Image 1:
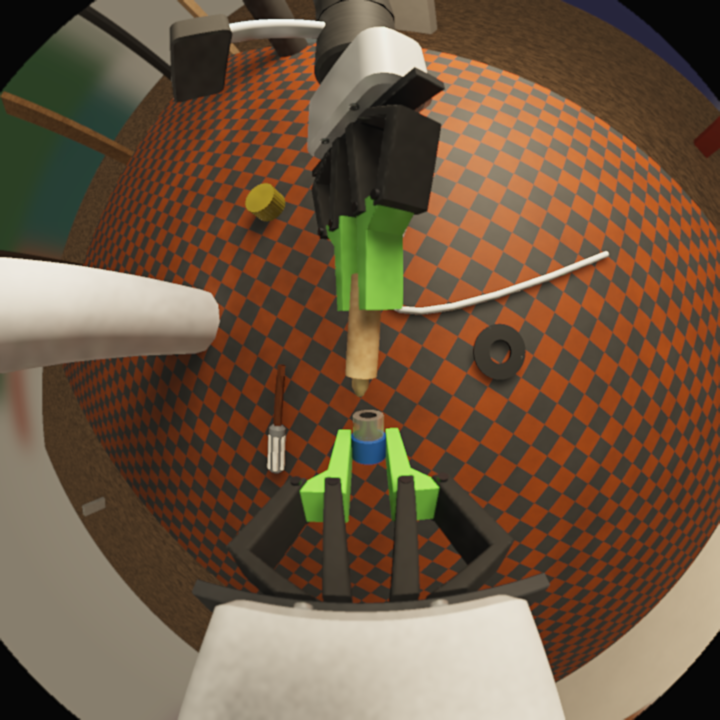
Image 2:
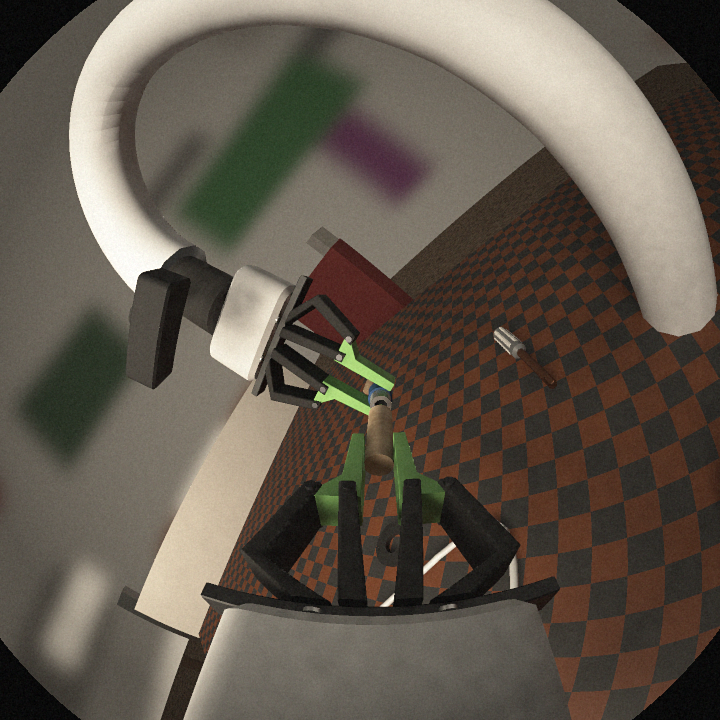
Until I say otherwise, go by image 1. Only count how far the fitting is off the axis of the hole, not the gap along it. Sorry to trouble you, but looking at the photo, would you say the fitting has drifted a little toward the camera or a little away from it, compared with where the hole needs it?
toward
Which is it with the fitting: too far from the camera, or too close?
Too close to the camera, 2.6 mm.
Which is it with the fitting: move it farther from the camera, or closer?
Move it farther from the camera, 2.6 mm.
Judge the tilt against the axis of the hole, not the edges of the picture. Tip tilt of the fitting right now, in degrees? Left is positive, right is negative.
+5°
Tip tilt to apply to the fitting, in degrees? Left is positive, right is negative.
-5°
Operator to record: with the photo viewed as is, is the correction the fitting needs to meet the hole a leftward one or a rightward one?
Rightward
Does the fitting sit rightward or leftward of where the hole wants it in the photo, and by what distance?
Leftward, 4.0 mm
